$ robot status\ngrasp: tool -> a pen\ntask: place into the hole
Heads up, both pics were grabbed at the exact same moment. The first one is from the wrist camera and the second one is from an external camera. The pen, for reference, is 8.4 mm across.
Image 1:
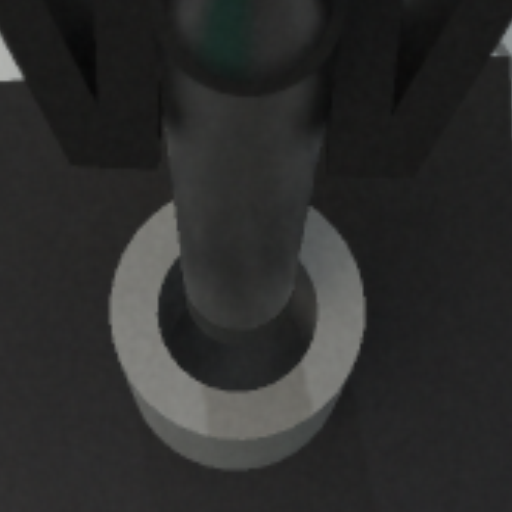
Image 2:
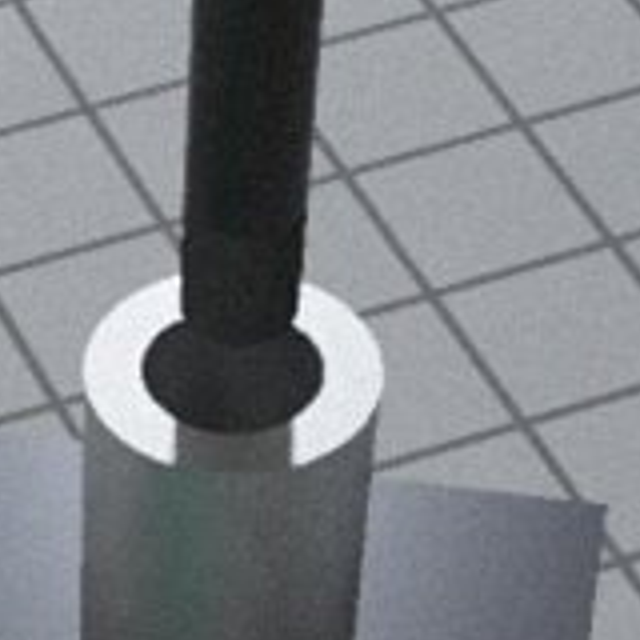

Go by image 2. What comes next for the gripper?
It's lined up and straight, so guide it straight in.
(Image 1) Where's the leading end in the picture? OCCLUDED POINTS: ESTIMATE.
[238, 293]
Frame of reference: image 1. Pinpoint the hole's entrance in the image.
[237, 311]
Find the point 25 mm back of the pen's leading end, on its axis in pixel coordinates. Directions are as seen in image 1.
[240, 240]
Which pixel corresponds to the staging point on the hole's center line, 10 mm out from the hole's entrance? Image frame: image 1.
[238, 293]
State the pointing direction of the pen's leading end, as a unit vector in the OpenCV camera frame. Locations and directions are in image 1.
[-0.02, 0.00, 1.00]
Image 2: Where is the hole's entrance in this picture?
[232, 369]
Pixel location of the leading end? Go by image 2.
[238, 316]
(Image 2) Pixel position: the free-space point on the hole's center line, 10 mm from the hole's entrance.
[239, 257]
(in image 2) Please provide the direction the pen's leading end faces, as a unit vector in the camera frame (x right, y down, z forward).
[0.04, 0.58, 0.81]
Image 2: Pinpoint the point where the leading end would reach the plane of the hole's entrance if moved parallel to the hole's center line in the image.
[235, 362]
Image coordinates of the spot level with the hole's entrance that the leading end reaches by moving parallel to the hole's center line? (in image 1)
[238, 301]
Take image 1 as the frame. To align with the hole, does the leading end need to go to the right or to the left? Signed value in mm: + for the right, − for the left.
0.0
